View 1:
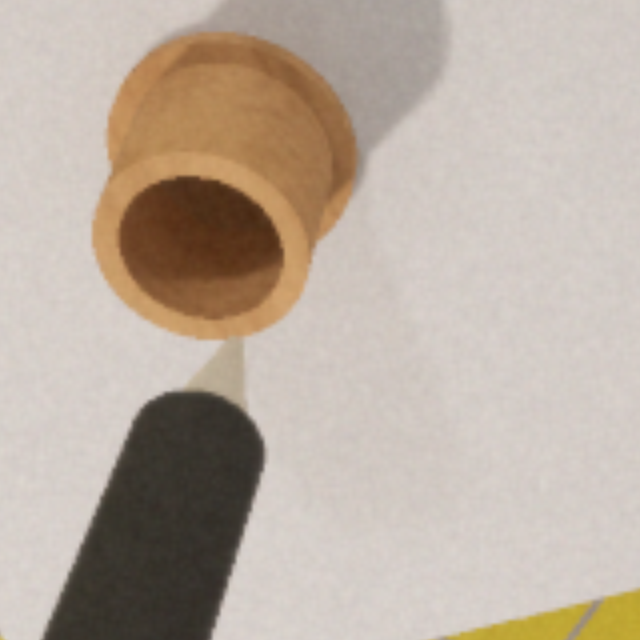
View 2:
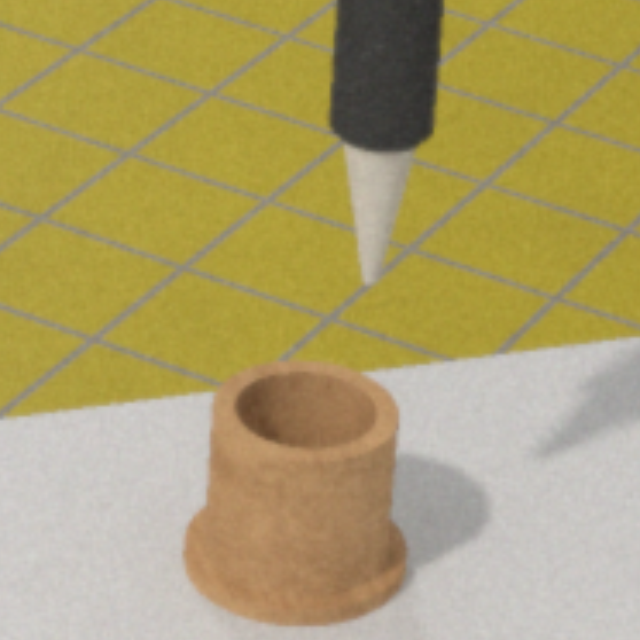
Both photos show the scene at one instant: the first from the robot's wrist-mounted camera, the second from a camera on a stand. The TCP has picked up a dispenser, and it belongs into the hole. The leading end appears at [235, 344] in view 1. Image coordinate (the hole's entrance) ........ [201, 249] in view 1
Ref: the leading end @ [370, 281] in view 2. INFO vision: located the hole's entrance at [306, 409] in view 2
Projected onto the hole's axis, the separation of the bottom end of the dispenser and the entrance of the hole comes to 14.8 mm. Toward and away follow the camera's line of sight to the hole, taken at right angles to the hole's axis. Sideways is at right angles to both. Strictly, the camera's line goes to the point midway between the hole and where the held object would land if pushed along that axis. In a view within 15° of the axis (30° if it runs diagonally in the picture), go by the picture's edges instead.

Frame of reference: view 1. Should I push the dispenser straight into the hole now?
Not yet. Swing the dispenser's back end 2° right and 5° away from the camera, pivoting on its leading end. Move the dispenser 0.48 cm left. Then slide it straight in.
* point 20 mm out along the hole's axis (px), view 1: [157, 384]
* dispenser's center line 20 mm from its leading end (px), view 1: [187, 477]
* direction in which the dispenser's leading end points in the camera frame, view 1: [0.00, -0.58, 0.81]
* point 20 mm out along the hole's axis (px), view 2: [319, 232]
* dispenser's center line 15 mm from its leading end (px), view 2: [380, 136]
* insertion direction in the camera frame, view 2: [-0.11, 0.84, 0.53]
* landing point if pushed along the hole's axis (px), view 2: [359, 410]
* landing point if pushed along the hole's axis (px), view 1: [262, 247]
